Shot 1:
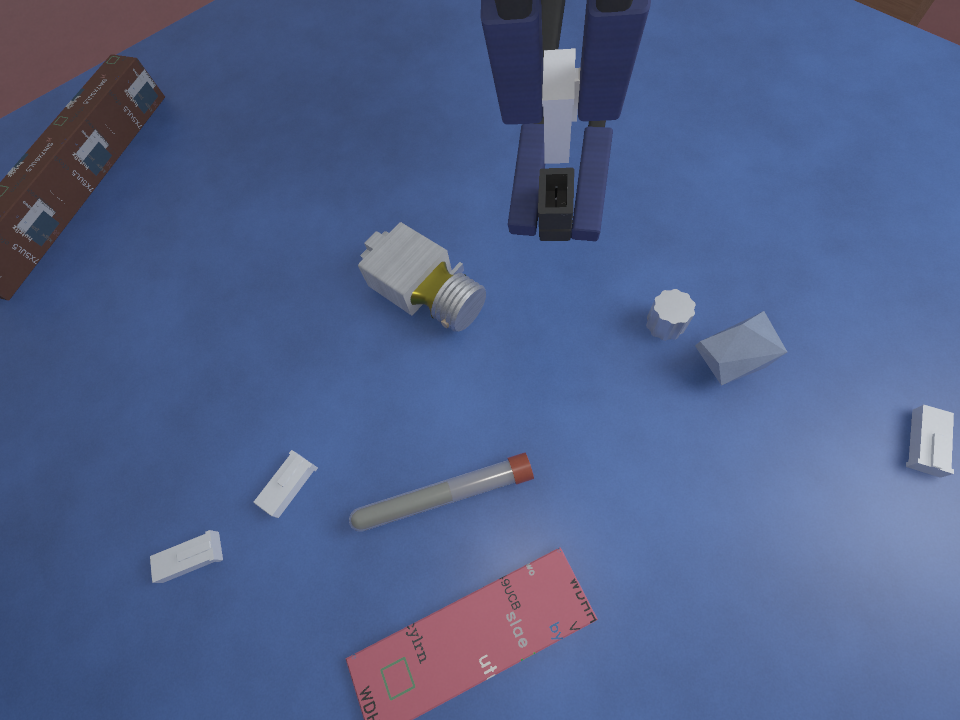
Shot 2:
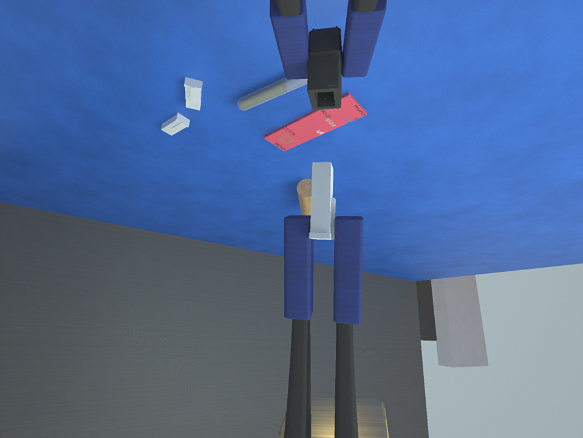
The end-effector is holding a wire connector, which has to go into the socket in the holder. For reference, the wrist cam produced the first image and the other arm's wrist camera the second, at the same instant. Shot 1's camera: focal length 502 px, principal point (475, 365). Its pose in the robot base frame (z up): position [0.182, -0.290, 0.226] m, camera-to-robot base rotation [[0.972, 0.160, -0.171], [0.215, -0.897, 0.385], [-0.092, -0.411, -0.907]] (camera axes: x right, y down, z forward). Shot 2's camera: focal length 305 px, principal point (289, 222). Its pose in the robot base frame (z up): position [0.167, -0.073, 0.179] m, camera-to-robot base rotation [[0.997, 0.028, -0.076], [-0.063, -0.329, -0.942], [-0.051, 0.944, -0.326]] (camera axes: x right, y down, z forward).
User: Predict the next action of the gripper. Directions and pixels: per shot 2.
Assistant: It's lined up and straight, so guide it straight in.

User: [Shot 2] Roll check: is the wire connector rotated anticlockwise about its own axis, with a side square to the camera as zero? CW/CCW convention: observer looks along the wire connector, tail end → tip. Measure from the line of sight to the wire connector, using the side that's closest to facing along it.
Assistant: yes
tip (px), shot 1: (557, 145)
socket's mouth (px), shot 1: (556, 190)
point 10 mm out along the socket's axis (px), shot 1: (556, 174)
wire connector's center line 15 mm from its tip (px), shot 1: (558, 110)
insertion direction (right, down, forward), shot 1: [0.14, 0.16, 0.98]
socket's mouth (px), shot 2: (324, 99)
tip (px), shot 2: (323, 165)
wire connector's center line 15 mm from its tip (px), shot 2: (322, 205)
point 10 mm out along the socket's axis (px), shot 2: (324, 125)
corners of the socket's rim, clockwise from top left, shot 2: (313, 92), (333, 91), (335, 106), (317, 107)
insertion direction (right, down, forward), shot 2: [0.03, -1.00, 0.07]
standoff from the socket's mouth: 25.4 mm
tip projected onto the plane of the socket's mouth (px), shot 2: (324, 99)
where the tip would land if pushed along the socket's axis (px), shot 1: (556, 190)
